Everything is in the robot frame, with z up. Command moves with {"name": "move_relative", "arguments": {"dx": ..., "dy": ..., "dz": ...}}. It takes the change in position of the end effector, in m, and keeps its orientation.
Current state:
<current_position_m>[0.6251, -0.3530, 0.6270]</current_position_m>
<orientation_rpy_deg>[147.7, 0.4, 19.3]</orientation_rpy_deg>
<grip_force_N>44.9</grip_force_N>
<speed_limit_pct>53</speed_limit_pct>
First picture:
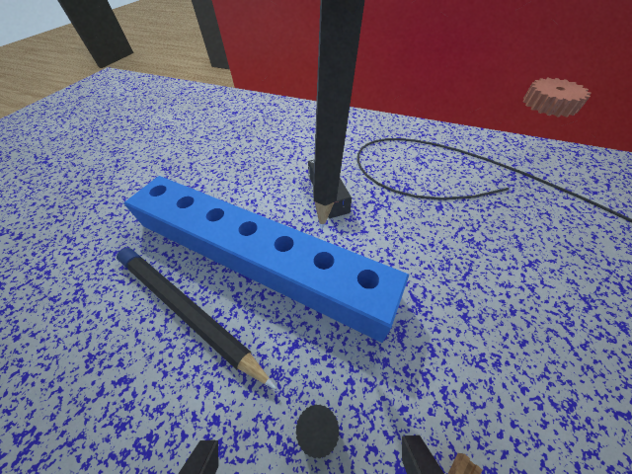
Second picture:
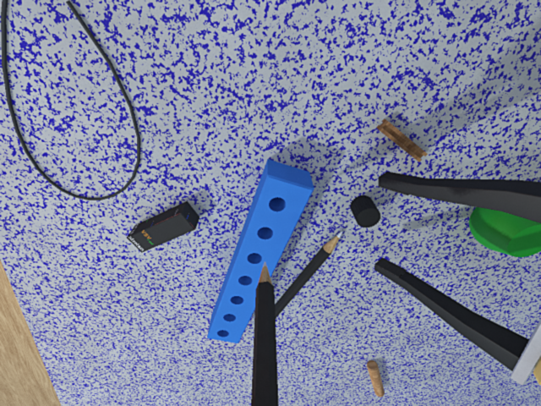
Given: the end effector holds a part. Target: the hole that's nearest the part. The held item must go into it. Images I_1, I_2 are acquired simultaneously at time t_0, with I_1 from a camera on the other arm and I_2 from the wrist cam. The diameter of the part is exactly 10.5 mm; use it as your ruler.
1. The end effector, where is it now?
[0.6251, -0.3530, 0.6270]
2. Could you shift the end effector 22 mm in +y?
{"name": "move_relative", "arguments": {"dx": 0.0000, "dy": 0.0220, "dz": 0.0000}}
